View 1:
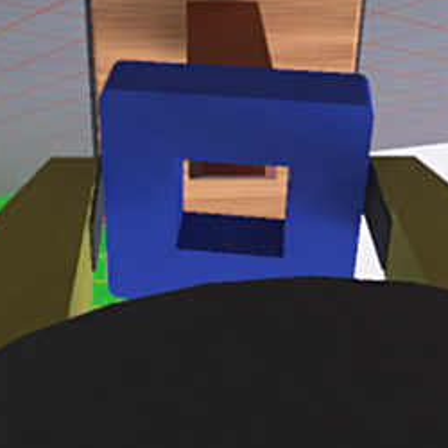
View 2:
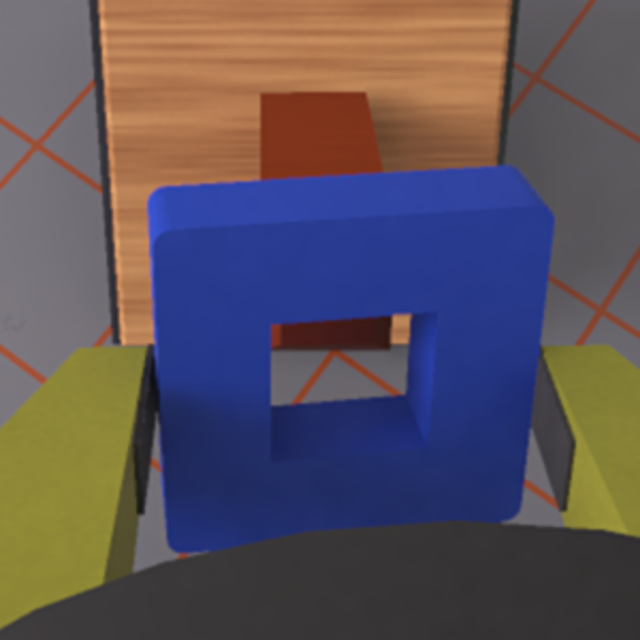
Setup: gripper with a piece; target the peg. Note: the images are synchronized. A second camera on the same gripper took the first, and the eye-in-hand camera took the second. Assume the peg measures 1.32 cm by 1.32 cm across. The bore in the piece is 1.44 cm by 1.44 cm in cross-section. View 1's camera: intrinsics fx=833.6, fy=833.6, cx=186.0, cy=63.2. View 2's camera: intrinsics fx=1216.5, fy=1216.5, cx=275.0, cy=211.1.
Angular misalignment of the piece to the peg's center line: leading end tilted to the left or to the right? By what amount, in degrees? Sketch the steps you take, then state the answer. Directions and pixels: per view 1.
Leading end at (235, 172)
10 mm back along its center line: (229, 217)
If it were straight, that would be at (240, 217)
The difference has a component of 10.5 px to the left
At about 7.84 px/mm, that's 10.5 / 7.84 = 1.3 mm
Its tail end leans asin(1.3 / 10) = 7° that way, so its leading end points to the right
Answer: Right, 7 deg
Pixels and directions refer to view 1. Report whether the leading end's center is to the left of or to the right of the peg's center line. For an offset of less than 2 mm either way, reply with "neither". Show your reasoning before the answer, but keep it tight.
Leading end at (235, 172), peg at (234, 150)
Gap along the axis ≈ 5.7 mm
Pushed straight on, it lands at (232, 150)
Its miss has a component of 2.0 px to the left
Scale that way ≈ 6.93 px/mm
Offset = 2.0 / 6.93 = 0.3 mm
Answer: neither
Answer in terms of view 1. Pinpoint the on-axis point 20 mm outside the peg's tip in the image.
(244, 238)
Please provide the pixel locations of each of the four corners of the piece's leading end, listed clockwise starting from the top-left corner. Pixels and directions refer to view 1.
(111, 57), (370, 72), (346, 276), (120, 257)
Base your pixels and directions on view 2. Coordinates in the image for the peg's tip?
(328, 305)
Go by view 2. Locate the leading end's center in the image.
(334, 336)
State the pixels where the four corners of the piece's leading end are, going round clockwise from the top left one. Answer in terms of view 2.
(146, 185), (523, 162), (492, 464), (161, 495)
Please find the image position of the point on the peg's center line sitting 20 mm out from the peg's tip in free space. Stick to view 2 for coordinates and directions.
(340, 430)
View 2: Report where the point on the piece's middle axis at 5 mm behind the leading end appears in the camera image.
(344, 366)
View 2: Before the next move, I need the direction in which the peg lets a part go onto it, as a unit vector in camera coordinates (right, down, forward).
[-0.01, -0.45, 0.89]
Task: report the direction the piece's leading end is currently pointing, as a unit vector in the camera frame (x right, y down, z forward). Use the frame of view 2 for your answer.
[-0.15, -0.44, 0.89]
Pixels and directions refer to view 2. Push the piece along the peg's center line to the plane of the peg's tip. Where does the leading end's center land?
(331, 305)
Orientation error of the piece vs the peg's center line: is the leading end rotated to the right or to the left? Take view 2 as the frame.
Left
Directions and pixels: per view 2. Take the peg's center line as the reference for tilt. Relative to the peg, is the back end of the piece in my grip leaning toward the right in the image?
Yes
